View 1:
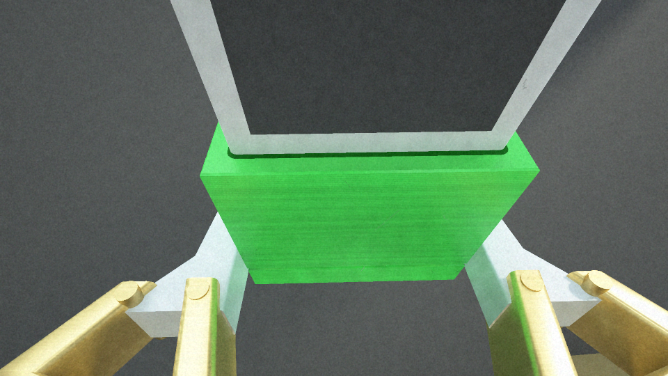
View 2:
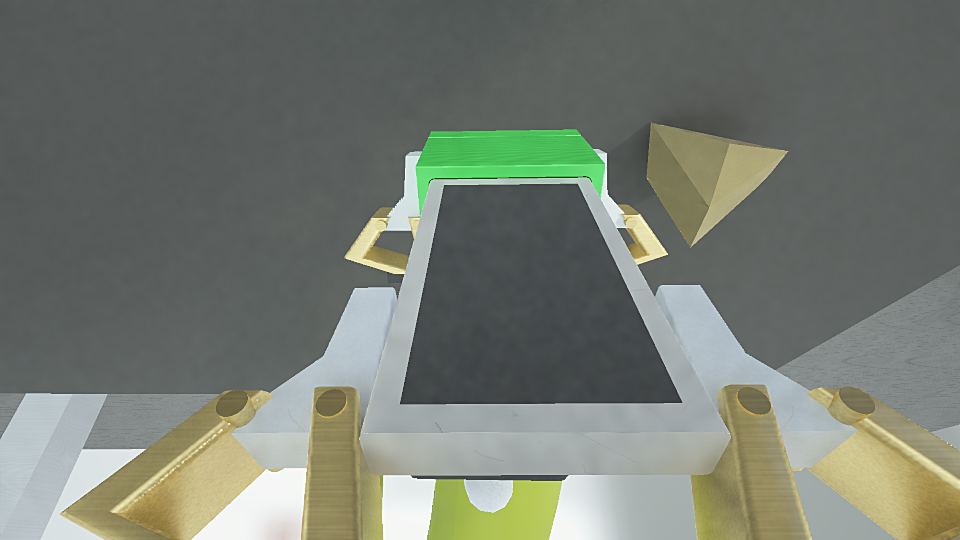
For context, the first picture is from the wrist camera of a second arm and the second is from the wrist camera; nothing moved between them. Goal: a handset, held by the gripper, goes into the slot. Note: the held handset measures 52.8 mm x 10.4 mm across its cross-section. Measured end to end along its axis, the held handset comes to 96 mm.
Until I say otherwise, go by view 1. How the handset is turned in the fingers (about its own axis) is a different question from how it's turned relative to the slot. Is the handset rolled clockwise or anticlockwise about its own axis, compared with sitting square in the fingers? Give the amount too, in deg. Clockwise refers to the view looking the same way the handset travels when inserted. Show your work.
Across its tip, its midline runs from (233, 135) to (497, 131)
Square in the fingers, that would run from (233, 135) to (497, 131)
So it's rolled about 0°
Answer: 0°
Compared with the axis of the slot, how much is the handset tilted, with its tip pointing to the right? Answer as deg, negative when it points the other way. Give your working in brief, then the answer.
Tip at (366, 133)
20 mm back along its center line: (379, 31)
If it were straight, that would be at (378, 28)
The difference has a component of 0.8 px to the right
At about 6.85 px/mm, that's 0.8 / 6.85 = 0.1 mm
Its tail end leans asin(0.1 / 20) = 0° that way
Answer: 0
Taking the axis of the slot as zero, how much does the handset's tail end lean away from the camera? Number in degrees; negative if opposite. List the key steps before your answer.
Tip at (366, 133)
20 mm back along its center line: (379, 31)
If it were straight, that would be at (378, 28)
The difference has a component of 3.1 px nearer to the camera
At about 3.01 px/mm, that's 3.1 / 3.01 = 1.0 mm
Its tail end leans asin(1.0 / 20) = 3° that way, so its tip points further from the camera
Answer: -3
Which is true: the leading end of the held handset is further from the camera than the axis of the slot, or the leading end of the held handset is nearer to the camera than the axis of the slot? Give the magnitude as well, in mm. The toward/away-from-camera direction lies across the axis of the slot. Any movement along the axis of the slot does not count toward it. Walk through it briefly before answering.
View 1: tip at (366, 133), slot at (366, 136)
View 2: tip at (509, 193), slot at (509, 194)
Let g be the gap along the axis, d the offset away from view 1's camera, and s the offset to the right in view 1
s ≈ -0.1 mm
In view 1 it looks 0.6 mm out along the axis: 0.76 g + 0.65 d = 0.6
In view 2 it looks -0.2 mm out along the axis: 0.35 g - 0.89 d + 0.31 s = -0.2
Solving: g = 0.5 mm, d = 0.4 mm
Answer: 0.4 mm further
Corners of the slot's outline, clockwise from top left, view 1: (236, 119), (490, 116), (511, 154), (225, 159)
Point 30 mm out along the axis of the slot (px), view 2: (515, 232)
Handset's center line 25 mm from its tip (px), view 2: (513, 228)
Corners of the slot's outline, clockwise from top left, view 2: (427, 178), (592, 176), (588, 209), (430, 211)
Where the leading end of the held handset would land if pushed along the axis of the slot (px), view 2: (509, 192)
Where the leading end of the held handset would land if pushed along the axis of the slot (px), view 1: (366, 134)
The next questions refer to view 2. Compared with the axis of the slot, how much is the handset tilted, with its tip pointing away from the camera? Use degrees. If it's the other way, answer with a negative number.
-3
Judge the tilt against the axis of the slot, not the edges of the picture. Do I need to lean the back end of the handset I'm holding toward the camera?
Yes.
